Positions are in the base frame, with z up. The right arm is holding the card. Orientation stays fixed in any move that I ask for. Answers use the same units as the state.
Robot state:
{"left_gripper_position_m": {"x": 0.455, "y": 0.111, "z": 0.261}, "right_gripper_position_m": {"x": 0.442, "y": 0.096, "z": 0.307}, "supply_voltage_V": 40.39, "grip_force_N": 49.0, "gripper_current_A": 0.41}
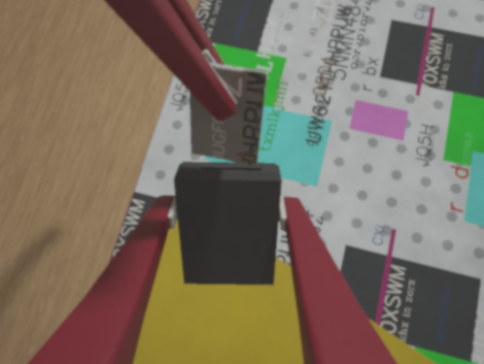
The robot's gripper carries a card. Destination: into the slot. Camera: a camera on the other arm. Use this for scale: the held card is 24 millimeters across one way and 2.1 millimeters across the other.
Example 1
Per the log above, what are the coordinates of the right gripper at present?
{"x": 0.442, "y": 0.096, "z": 0.307}
